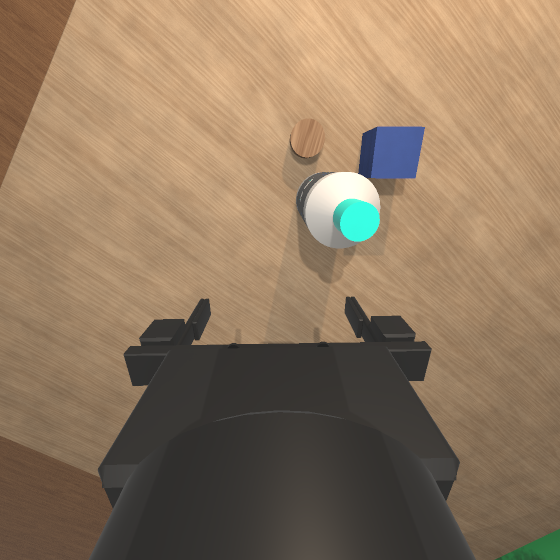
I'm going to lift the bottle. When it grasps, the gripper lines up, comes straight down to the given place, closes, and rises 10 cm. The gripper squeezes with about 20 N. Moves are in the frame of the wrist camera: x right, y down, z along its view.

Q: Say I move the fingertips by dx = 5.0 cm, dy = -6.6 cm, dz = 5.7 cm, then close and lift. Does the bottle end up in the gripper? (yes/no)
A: yes

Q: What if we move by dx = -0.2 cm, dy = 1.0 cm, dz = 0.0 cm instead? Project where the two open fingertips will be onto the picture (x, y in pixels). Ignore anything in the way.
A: (207, 323) and (341, 321)

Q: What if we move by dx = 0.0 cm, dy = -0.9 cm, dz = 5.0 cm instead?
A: (227, 288) and (328, 287)

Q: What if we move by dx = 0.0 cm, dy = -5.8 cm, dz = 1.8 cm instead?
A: (217, 213) and (338, 212)

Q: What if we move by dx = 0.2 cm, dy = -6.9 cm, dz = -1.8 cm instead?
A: (203, 174) and (357, 172)
